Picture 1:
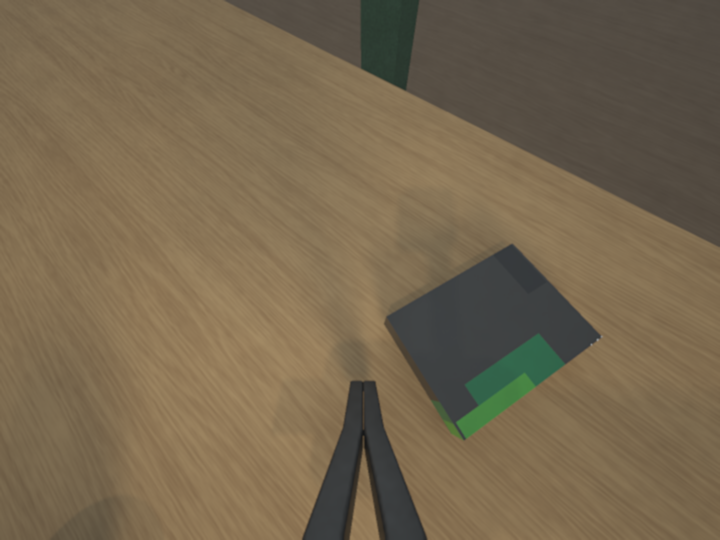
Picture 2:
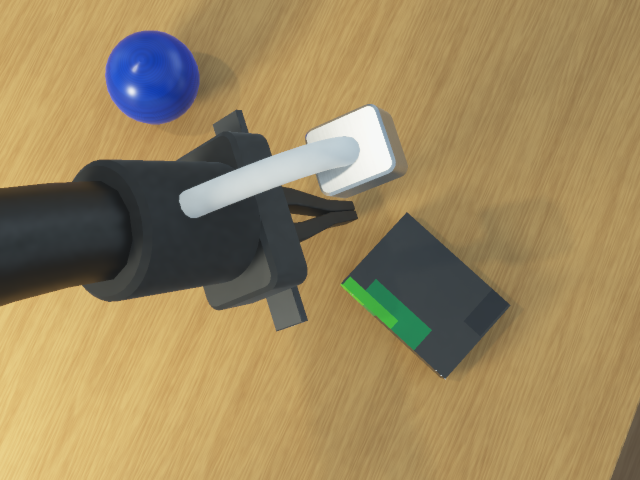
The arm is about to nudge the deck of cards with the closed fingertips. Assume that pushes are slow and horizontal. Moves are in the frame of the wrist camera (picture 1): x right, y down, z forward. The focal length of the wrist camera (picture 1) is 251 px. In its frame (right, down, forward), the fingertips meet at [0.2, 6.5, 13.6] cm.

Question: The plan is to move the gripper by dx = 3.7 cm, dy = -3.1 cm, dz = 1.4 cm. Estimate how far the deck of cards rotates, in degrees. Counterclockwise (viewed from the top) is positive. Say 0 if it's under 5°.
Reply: -14

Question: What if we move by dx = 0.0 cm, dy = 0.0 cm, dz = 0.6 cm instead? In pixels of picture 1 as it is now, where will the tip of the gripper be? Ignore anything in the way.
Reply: [362, 386]

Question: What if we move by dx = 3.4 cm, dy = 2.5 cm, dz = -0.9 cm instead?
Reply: [431, 448]

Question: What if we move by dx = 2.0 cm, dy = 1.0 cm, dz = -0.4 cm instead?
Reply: [401, 414]
